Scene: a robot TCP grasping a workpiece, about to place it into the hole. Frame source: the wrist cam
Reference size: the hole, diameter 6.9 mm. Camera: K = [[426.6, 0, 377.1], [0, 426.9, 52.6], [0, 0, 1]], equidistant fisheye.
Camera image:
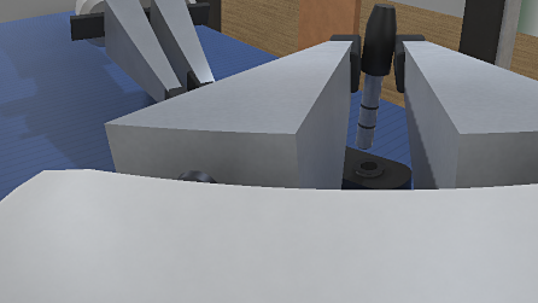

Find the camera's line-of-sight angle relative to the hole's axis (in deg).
61.0 degrees

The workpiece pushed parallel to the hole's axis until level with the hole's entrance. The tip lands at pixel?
(363, 168)

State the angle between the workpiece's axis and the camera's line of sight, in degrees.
61.1 degrees

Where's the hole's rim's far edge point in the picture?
(369, 161)

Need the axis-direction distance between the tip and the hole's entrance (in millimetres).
9 mm

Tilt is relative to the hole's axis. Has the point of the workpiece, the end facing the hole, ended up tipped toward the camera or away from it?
Away from it

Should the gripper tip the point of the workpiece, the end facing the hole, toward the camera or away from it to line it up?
Toward the camera

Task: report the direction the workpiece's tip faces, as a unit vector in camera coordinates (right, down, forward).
[-0.15, 0.95, 0.28]

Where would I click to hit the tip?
(363, 146)

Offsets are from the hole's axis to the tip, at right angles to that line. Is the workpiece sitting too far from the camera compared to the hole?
No

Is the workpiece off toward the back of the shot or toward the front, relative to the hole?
Toward the front

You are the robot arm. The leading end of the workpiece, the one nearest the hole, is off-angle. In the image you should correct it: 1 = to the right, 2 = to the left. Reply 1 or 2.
1

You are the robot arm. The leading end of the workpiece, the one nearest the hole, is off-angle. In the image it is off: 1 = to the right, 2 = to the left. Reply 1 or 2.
2

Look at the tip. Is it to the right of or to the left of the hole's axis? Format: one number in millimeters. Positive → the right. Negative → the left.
-2

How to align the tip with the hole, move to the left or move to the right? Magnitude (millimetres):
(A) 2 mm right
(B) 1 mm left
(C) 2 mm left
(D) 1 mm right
A

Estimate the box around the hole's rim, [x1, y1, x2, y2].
[360, 161, 378, 170]

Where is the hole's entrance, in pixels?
(369, 166)

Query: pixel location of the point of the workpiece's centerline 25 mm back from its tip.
(373, 84)
